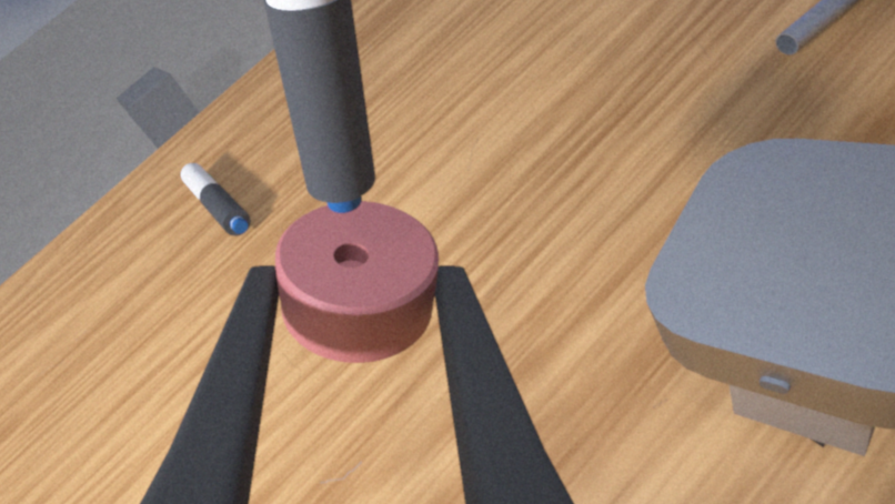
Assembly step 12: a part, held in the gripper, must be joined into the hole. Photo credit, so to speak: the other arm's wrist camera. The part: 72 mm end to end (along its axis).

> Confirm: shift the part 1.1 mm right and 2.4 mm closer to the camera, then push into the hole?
Not yet. Swing the part's tail end 8° right, pivoting on its tip. Then make that move, and slide it straight in.

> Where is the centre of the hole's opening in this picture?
x=351, y=255

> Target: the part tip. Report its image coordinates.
x=344, y=202

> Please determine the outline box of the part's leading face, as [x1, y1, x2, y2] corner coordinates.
[327, 191, 362, 213]

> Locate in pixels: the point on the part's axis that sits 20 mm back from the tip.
x=327, y=109

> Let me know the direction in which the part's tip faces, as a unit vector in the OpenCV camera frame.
[0.13, 0.70, 0.70]

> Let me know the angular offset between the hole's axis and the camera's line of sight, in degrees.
46

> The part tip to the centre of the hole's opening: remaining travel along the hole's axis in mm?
11.6 mm

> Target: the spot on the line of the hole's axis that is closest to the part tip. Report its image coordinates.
x=350, y=210

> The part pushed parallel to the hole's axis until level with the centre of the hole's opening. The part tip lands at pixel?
x=345, y=247
